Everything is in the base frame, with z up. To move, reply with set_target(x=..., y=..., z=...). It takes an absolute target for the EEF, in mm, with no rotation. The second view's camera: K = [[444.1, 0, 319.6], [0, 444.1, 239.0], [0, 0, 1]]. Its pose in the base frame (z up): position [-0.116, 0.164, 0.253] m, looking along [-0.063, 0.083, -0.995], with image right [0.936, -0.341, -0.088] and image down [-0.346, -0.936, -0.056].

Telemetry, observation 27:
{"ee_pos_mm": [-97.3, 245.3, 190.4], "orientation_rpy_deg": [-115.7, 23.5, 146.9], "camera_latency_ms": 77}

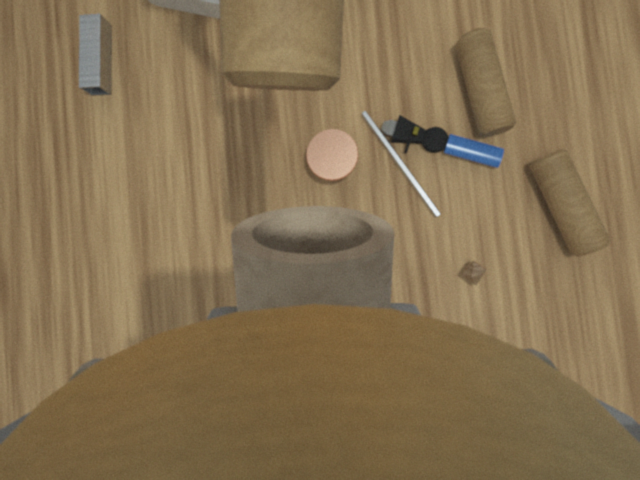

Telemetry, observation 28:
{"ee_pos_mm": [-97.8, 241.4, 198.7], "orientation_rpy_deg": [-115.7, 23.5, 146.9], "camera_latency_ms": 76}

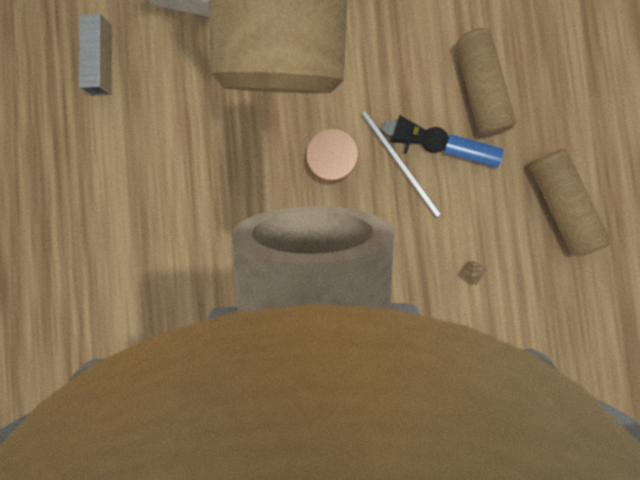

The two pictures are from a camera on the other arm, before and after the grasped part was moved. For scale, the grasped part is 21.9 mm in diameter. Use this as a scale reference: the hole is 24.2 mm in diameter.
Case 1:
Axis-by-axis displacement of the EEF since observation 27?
[-0.5, -3.9, 8.3]
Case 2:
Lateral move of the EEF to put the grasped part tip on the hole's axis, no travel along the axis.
set_target(x=-92.5, y=241.8, z=193.7)
